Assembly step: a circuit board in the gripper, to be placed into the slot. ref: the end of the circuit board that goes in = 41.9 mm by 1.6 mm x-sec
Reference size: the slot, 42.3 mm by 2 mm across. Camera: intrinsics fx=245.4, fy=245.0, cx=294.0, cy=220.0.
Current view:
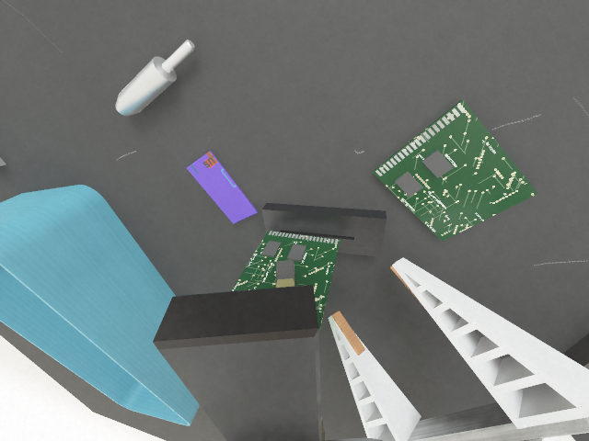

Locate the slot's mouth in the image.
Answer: (315, 234)

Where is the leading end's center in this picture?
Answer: (303, 235)

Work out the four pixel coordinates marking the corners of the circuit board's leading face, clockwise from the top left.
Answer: (268, 230), (340, 239), (339, 241), (269, 232)

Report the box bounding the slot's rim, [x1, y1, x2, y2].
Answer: [280, 230, 354, 239]

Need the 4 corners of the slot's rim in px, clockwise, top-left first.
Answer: (280, 230), (354, 237), (354, 239), (280, 232)

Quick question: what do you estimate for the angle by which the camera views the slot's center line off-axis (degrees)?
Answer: 40

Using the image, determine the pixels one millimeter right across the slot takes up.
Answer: 1.8

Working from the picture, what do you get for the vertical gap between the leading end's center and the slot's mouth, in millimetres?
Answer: 2.4

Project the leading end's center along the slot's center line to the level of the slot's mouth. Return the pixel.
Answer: (303, 233)

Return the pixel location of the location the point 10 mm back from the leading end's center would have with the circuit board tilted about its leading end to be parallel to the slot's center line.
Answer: (298, 247)

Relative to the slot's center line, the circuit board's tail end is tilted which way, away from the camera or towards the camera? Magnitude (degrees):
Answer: 1 degree away

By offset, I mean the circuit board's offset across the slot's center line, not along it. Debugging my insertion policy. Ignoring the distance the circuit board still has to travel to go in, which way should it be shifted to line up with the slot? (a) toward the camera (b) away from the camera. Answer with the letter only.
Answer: a

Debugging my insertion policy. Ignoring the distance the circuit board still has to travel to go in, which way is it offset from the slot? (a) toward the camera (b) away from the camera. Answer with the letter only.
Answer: b

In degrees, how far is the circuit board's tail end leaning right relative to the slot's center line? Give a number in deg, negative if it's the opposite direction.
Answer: -3
